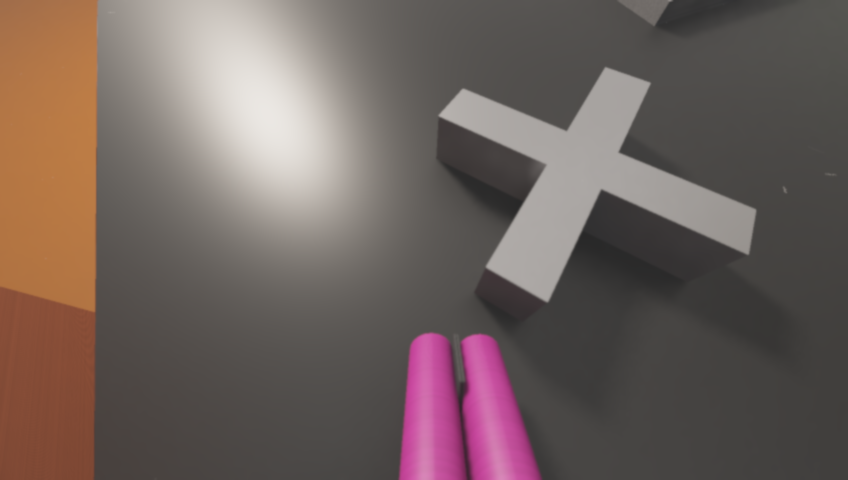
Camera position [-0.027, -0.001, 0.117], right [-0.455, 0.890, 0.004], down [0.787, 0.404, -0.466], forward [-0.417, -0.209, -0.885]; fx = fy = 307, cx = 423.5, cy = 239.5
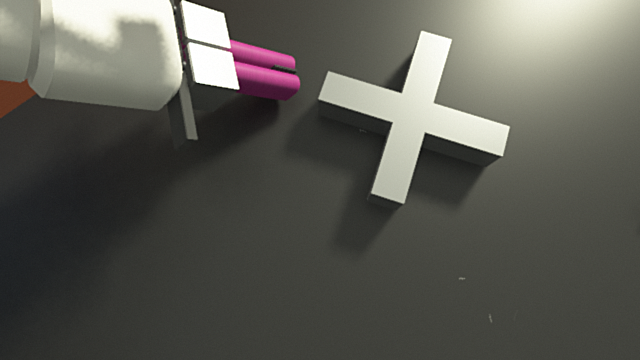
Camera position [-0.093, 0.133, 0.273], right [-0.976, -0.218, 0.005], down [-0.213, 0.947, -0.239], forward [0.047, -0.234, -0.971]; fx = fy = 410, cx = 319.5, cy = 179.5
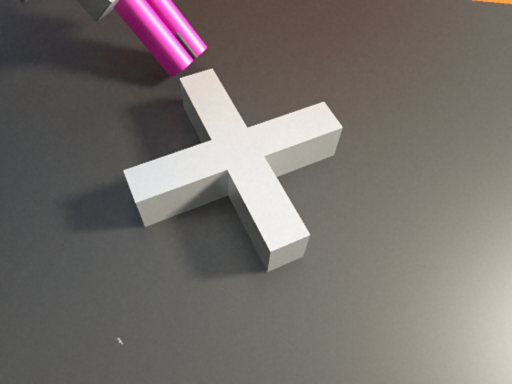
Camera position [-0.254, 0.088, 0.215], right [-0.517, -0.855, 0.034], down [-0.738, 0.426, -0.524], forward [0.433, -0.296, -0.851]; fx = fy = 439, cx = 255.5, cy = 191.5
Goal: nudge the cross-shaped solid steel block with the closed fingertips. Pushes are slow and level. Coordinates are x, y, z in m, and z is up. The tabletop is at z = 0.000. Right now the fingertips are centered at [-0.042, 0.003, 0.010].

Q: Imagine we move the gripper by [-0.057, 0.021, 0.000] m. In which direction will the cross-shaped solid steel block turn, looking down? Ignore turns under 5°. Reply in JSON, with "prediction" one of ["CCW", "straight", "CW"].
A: {"prediction": "CCW"}

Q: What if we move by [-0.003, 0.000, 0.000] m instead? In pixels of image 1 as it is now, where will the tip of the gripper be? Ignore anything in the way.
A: [457, 353]

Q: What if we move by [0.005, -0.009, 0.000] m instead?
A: [423, 363]

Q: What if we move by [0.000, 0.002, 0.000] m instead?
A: [460, 365]

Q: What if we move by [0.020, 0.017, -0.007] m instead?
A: [474, 454]
